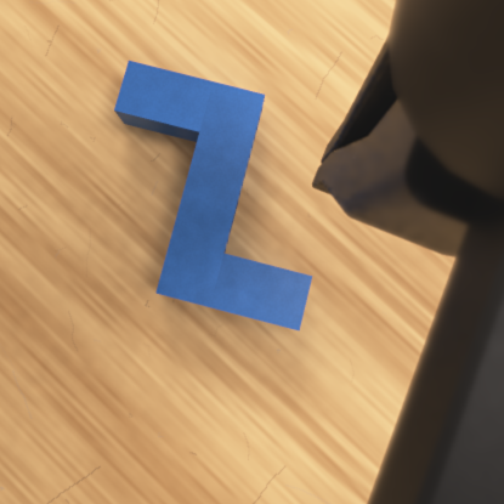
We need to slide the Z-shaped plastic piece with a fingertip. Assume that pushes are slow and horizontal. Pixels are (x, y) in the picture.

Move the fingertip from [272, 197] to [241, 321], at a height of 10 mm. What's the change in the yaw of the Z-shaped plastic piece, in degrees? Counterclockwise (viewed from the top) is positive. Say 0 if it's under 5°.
-15
